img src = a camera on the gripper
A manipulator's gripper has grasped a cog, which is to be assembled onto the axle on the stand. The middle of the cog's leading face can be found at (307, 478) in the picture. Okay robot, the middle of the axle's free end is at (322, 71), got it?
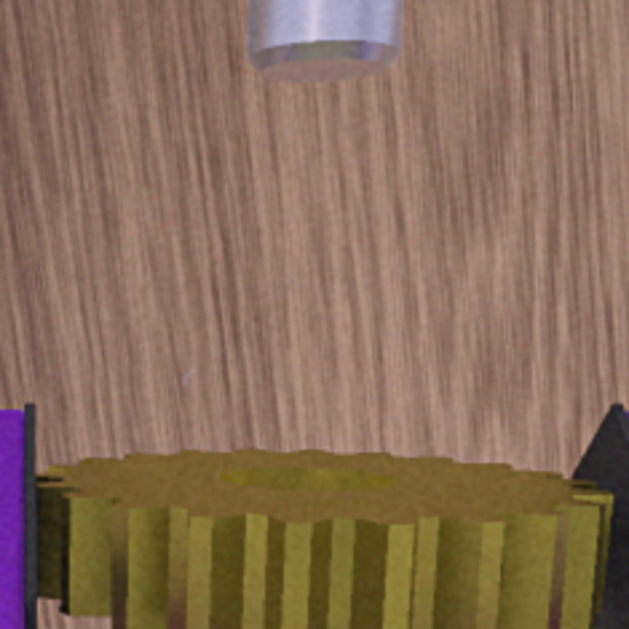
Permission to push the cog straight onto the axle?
Yes. It's lined up and straight, so push it straight on.
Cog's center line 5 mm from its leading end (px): (305, 534)
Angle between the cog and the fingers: 48°
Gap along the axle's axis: 33.6 mm
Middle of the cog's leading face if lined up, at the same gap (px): (304, 478)
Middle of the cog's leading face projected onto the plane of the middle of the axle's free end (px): (325, 71)
